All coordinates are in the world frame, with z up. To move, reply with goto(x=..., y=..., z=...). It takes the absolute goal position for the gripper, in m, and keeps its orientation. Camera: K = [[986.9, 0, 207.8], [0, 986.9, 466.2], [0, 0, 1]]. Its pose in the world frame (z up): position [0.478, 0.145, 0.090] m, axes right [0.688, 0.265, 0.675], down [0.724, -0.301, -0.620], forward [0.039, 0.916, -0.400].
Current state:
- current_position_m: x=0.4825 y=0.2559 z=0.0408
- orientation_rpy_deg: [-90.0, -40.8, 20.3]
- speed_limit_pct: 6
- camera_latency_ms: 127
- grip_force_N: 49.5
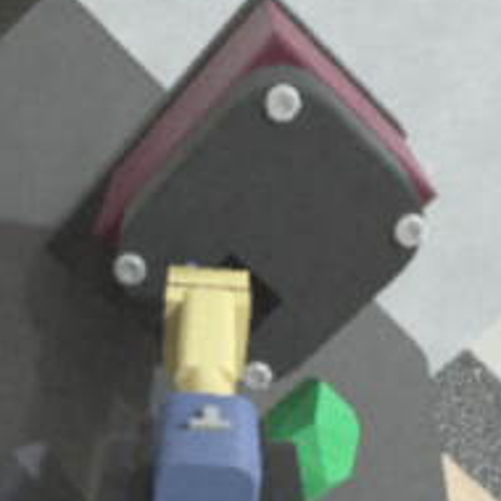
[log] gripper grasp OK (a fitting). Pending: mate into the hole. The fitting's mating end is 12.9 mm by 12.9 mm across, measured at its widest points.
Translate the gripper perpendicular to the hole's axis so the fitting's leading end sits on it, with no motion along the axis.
goto(x=0.4887, y=0.2582, z=0.0402)
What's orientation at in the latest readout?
[-90.0, -40.8, 20.3]
